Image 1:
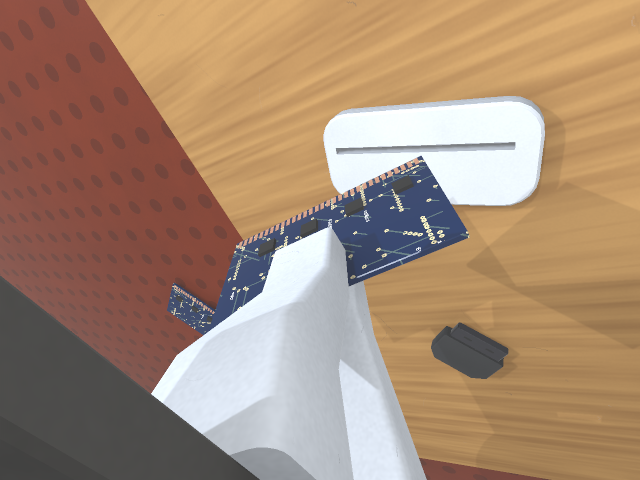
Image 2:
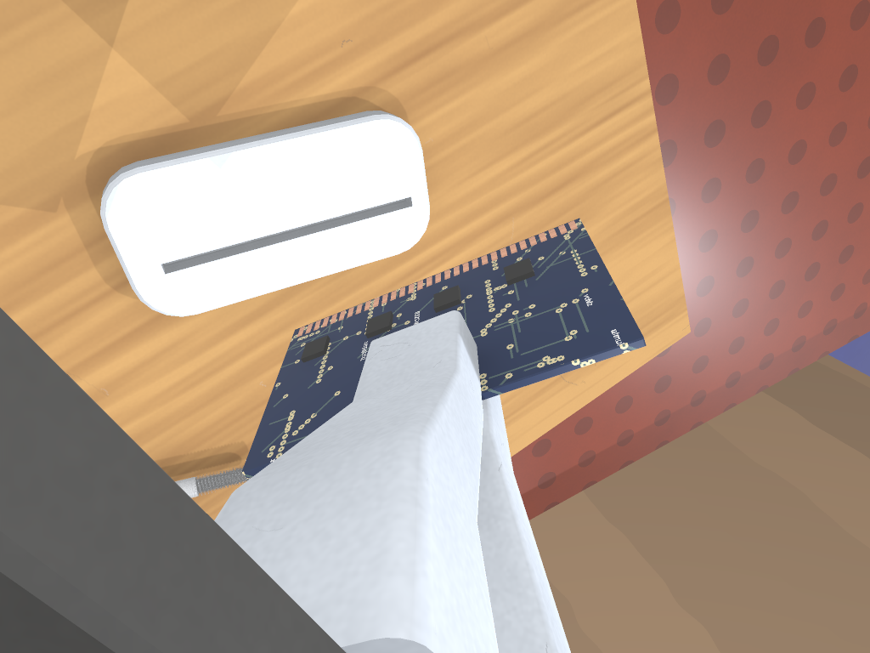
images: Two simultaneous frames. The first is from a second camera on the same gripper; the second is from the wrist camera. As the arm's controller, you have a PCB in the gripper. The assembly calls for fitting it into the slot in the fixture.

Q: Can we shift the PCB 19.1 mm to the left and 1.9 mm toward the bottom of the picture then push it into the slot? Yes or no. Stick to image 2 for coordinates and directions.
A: No. Tilt the PCB's back end 24° to the right and 3° toward the top of the picture, pivoting on its leading end. Roll it 17° clockwise, as seen from its back end. Then make that move, and guide it straight in.
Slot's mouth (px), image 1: (416, 148)
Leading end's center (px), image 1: (323, 204)
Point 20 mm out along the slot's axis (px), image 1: (403, 172)
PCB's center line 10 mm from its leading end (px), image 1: (324, 220)
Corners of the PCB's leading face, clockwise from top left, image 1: (240, 241), (417, 156), (419, 161), (242, 245)
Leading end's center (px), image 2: (430, 279)
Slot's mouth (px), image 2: (295, 233)
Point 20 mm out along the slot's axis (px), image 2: (313, 262)
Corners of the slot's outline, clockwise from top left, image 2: (161, 264), (410, 196), (412, 206), (165, 274)
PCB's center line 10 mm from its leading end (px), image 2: (429, 304)
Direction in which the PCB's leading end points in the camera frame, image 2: [0.00, -0.55, 0.84]
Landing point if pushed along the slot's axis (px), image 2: (366, 216)
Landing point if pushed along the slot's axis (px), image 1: (367, 148)
